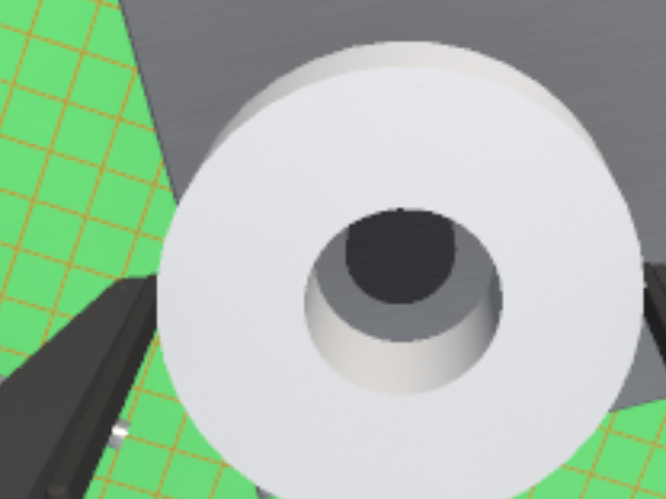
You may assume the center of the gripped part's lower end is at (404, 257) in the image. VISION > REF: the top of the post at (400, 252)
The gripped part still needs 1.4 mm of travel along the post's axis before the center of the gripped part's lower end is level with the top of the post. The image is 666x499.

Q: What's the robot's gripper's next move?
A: It's lined up and straight, so guide it straight on.
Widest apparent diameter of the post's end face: 110 px
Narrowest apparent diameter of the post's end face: 104 px
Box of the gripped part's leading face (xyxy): [181, 42, 623, 460]
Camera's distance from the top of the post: 15.0 cm
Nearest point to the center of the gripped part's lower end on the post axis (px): (400, 257)
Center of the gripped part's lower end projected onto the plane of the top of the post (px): (404, 252)
